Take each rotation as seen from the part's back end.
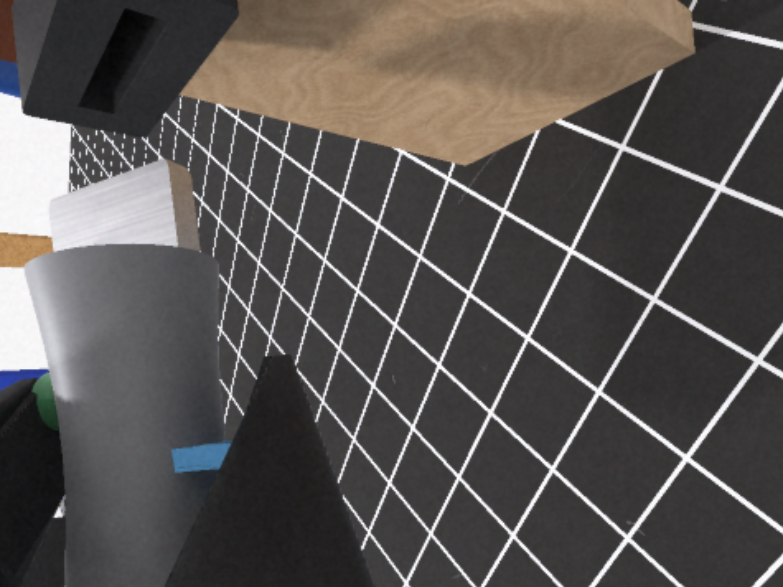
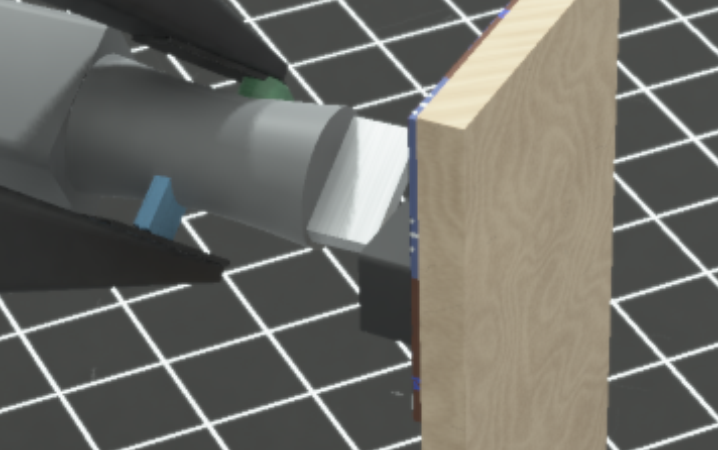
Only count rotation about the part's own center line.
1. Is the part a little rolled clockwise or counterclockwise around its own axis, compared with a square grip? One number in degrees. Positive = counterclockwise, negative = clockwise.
+18.7
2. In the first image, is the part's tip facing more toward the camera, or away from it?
away
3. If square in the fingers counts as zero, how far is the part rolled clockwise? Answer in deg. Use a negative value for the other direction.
-18.7
